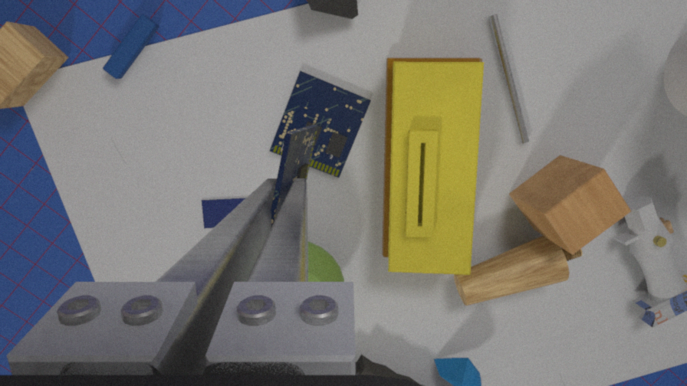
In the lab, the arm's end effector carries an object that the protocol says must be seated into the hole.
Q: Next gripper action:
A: Tilt the object's tail end 2° down in the image, pivoting on its leading end. Turn it 12° counterclockwise, as seen from its tail end. Move the object 45.3 mm right and 12.9 mm down in the image. Then slide it straight in.
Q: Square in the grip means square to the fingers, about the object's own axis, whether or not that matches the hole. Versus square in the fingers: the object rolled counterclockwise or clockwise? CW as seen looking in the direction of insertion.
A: Clockwise
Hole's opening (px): (421, 185)
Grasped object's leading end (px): (305, 177)
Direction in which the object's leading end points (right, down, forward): [0.12, -0.18, 0.98]
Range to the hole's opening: 23.5 cm
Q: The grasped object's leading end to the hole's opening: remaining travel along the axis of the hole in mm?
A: Can't tell exactly from nearly end-on: probably 38 to 62 mm. A look from the side would settle it.
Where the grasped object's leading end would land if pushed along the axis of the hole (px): (322, 156)
